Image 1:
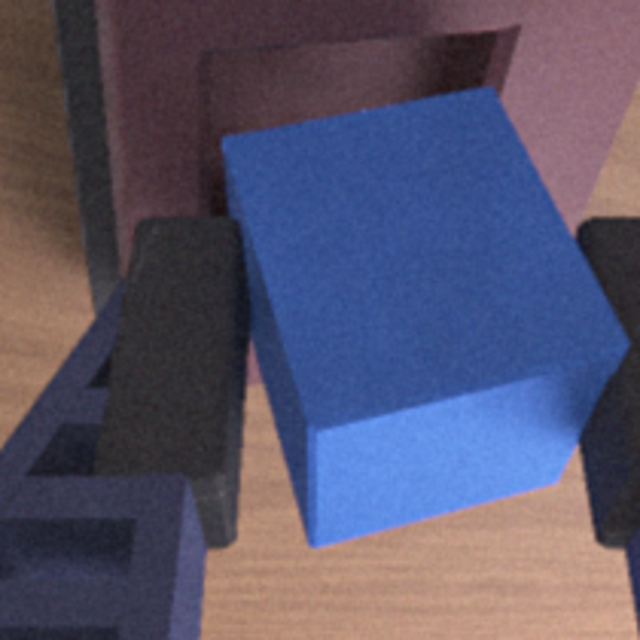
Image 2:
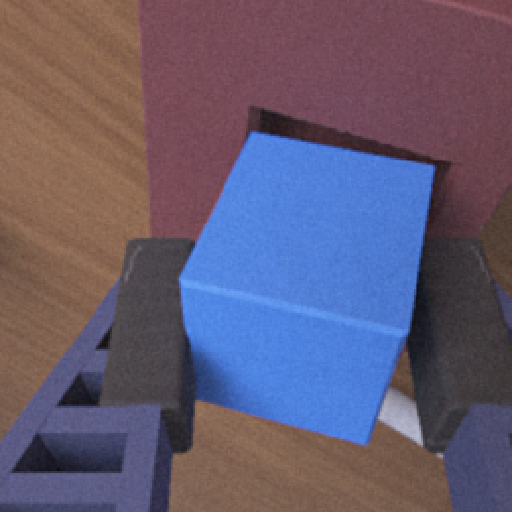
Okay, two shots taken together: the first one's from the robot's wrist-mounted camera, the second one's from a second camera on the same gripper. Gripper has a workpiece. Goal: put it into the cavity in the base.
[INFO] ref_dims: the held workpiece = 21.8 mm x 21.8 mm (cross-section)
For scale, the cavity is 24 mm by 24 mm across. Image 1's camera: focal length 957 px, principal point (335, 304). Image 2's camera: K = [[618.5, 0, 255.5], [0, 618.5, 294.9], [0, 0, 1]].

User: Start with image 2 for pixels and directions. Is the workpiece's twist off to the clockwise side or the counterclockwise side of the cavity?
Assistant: counterclockwise
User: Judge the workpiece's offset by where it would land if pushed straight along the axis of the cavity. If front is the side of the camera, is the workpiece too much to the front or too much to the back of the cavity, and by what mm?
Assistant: Too much to the front, 1.5 mm.
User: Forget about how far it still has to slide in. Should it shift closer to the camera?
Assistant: No
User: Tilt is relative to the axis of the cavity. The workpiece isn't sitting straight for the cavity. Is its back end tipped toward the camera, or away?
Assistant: Toward
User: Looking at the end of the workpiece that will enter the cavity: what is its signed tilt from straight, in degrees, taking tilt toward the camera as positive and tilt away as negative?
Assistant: -5°
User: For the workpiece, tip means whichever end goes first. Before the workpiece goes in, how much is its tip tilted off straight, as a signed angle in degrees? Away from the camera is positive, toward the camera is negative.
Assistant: +5°
